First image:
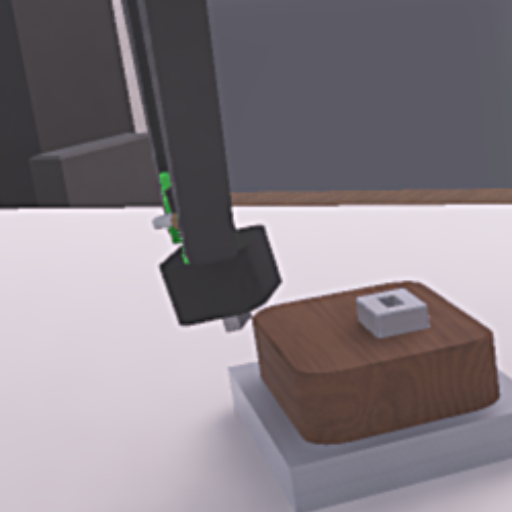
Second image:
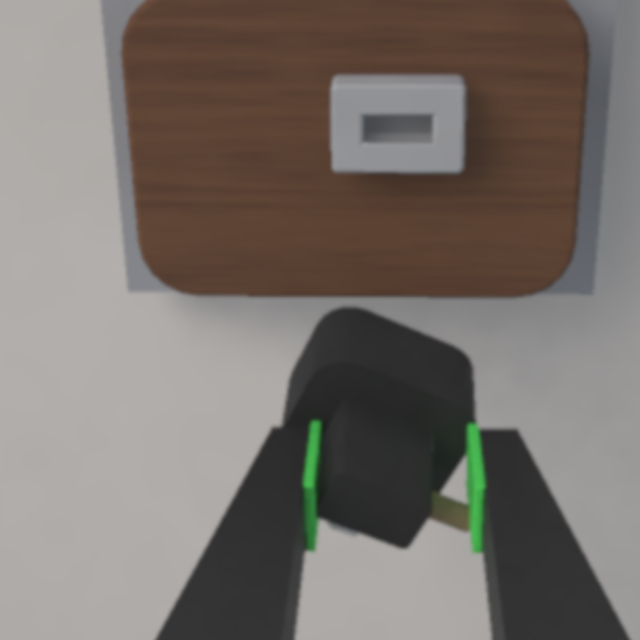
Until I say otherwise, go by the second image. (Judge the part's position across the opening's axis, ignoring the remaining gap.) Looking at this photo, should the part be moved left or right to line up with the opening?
It should be moved right.
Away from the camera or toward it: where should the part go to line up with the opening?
Toward it
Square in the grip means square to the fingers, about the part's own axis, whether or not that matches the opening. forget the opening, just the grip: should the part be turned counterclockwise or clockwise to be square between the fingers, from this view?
counterclockwise
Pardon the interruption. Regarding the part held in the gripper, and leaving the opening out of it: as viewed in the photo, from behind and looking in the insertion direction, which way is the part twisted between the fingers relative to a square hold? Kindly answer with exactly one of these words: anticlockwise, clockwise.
clockwise
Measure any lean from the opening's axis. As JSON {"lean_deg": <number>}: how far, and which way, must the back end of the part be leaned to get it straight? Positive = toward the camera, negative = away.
{"lean_deg": 9}
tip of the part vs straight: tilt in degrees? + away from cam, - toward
-9°
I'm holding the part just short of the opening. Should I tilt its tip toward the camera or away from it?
Away from the camera.
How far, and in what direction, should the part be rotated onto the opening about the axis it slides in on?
25 degrees counterclockwise
